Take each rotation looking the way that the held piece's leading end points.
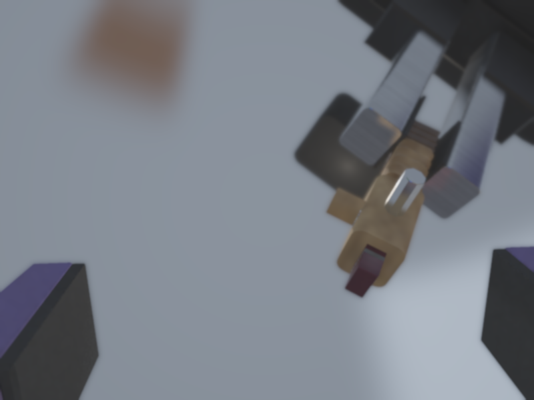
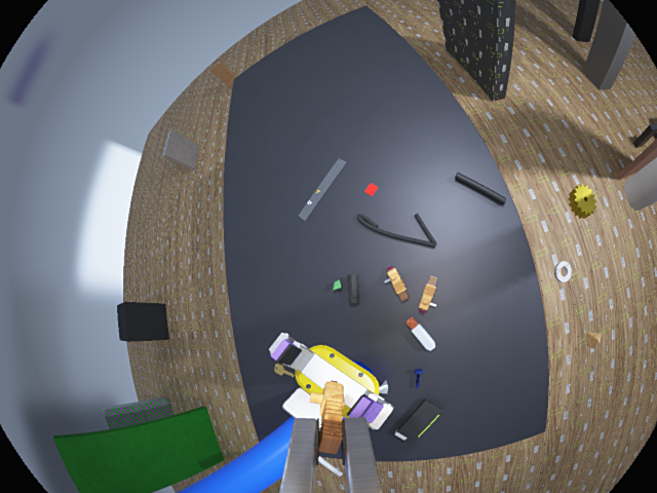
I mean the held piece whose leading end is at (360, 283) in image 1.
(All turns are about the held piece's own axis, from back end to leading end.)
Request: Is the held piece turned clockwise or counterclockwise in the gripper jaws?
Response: clockwise
